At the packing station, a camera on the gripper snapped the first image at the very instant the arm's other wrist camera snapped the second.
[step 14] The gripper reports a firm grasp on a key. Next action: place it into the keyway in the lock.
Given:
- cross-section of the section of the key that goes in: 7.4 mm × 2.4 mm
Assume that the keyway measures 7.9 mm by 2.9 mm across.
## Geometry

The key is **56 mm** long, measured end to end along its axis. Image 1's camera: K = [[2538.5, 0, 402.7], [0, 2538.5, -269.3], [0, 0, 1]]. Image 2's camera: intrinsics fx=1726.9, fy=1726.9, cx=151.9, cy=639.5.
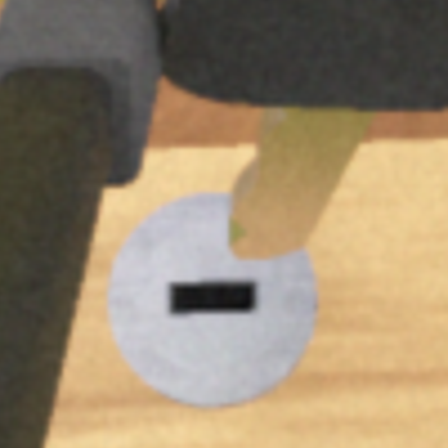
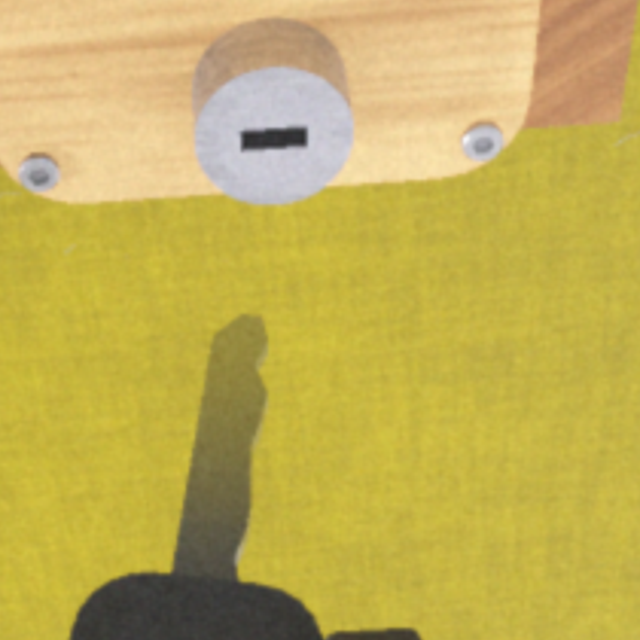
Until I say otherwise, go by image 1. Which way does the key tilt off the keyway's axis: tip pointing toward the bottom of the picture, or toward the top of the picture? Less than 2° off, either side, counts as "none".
Down
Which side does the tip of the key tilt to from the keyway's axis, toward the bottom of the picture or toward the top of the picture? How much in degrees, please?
Down, 14°
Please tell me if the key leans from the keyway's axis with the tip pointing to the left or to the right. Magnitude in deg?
Left, 10°
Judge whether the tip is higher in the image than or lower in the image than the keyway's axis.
Higher
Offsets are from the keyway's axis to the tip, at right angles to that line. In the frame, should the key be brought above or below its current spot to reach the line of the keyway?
Below
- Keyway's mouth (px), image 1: (212, 297)
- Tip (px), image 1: (250, 245)
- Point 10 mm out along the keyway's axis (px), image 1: (208, 288)
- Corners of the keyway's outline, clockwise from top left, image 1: (168, 282), (256, 279), (257, 312), (168, 315)
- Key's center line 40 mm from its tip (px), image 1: (350, 36)
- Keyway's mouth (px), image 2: (274, 138)
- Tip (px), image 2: (251, 321)
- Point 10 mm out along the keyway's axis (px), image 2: (278, 190)
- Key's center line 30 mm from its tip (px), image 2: (210, 569)
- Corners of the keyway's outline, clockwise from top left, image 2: (239, 130), (307, 125), (307, 146), (240, 151)
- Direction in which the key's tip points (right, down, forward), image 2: [0.16, -0.90, 0.42]
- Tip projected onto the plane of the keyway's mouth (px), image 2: (239, 152)
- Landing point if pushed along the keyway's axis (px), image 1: (258, 278)
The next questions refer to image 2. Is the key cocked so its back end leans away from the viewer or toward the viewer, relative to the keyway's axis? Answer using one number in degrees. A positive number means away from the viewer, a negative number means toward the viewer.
14
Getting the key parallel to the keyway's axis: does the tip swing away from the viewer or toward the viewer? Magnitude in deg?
Away, 14°
